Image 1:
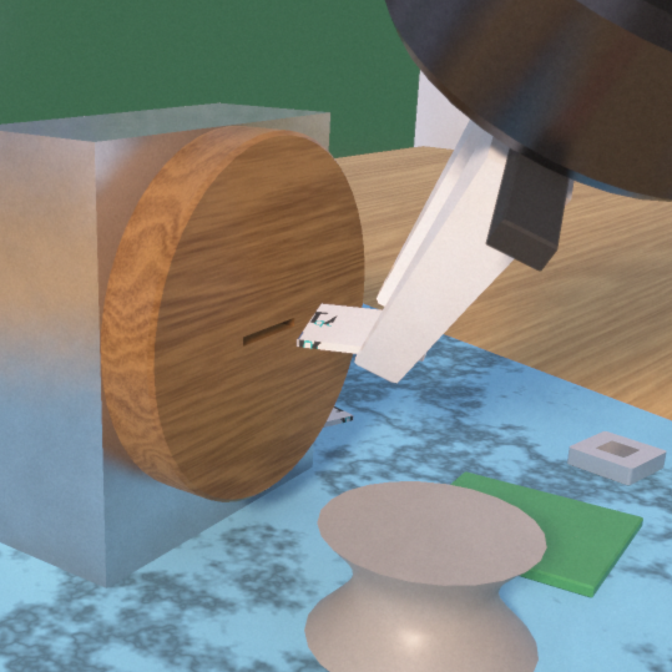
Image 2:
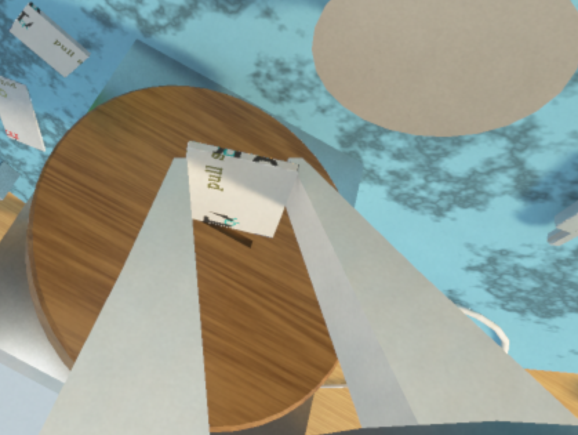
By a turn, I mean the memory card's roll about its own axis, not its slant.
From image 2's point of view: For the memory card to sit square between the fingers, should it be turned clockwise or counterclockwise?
Counterclockwise
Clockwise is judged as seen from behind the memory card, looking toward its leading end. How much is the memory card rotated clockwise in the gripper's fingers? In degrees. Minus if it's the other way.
15
